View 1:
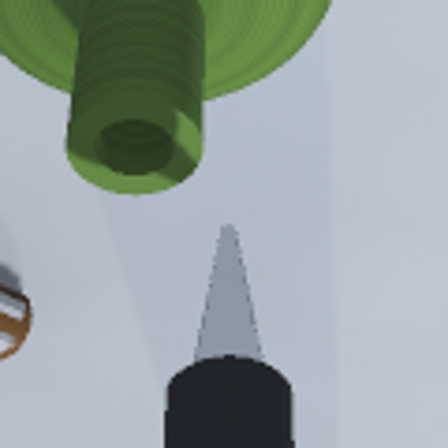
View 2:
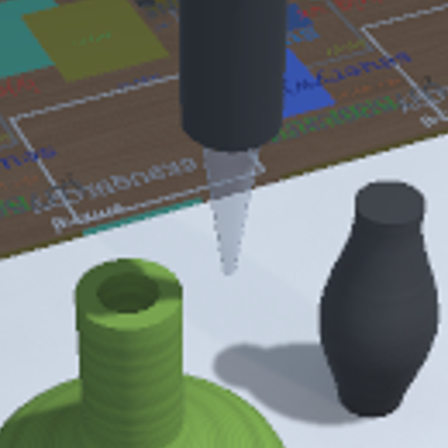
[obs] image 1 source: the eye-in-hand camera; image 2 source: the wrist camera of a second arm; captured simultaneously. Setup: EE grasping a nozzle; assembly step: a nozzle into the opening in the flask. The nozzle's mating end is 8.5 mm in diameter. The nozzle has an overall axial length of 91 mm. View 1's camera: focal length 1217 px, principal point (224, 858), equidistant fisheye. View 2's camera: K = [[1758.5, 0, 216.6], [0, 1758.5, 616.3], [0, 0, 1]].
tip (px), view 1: (228, 229)
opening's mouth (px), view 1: (134, 148)
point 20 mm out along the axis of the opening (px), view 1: (126, 271)
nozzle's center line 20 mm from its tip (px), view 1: (228, 357)
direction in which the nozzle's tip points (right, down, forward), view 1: [0.00, -0.97, 0.25]
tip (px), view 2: (228, 271)
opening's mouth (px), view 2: (128, 292)
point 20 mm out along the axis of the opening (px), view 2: (124, 178)
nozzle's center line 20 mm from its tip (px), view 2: (230, 153)
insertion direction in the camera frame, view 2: [-0.01, 0.64, 0.77]
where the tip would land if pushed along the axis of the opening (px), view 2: (228, 295)
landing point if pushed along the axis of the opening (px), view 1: (228, 204)

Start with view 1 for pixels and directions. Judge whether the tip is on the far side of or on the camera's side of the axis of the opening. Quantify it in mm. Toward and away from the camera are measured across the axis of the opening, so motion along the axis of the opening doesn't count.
9.2 mm to the far side

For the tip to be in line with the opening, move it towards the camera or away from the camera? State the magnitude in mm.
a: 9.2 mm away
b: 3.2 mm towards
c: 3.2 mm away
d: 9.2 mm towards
d
